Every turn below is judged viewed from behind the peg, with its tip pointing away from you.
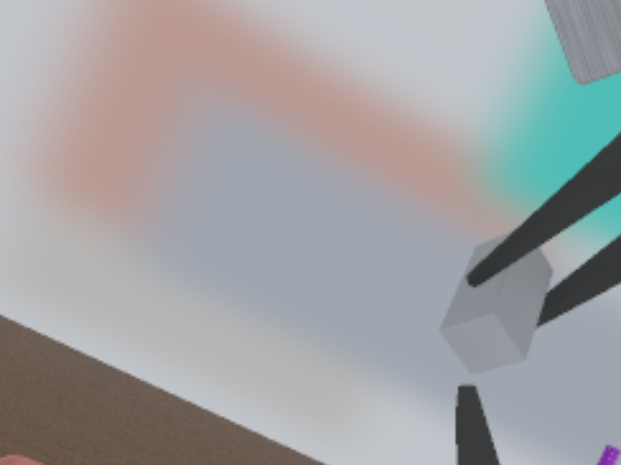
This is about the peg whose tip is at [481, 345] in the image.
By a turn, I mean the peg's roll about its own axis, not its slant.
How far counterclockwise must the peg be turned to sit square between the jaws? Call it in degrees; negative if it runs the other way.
5
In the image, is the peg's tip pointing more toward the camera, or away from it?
Toward
